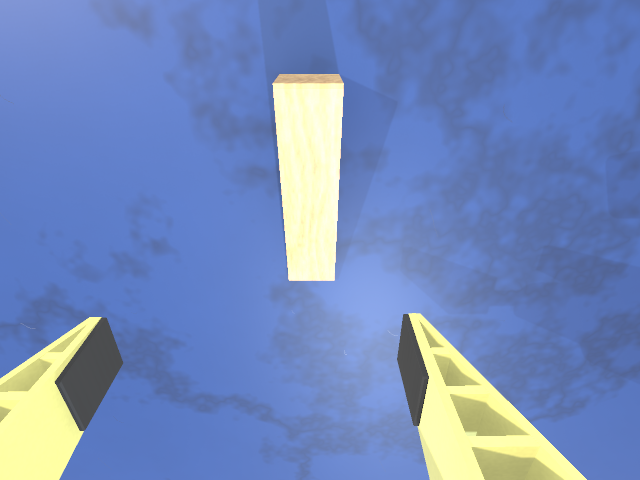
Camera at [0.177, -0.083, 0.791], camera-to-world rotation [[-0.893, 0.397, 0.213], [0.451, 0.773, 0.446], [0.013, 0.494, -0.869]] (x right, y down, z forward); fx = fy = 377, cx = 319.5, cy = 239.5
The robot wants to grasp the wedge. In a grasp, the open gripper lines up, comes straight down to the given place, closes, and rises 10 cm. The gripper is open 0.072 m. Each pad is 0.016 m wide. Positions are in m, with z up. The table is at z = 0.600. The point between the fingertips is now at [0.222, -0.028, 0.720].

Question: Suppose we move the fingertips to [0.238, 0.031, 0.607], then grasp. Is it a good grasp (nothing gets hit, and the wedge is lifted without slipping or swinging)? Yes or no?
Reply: No

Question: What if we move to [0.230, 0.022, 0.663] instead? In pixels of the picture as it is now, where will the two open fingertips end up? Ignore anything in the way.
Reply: [237, 328] and [398, 326]

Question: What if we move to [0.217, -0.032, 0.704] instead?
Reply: [145, 285] and [399, 283]
